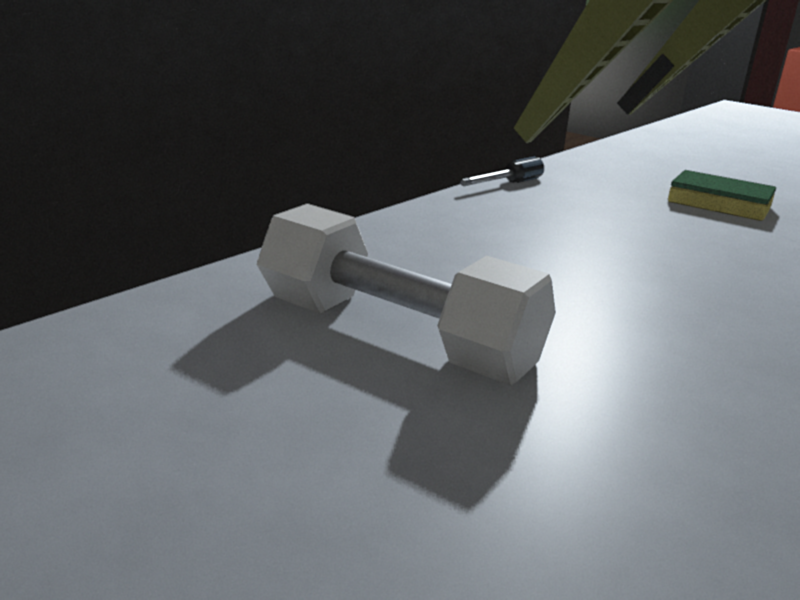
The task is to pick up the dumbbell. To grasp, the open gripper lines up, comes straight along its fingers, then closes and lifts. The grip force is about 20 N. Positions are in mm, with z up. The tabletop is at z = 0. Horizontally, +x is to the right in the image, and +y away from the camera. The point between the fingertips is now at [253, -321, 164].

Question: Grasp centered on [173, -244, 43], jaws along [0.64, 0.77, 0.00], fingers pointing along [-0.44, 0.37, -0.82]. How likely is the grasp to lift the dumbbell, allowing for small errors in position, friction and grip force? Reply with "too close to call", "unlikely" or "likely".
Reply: unlikely
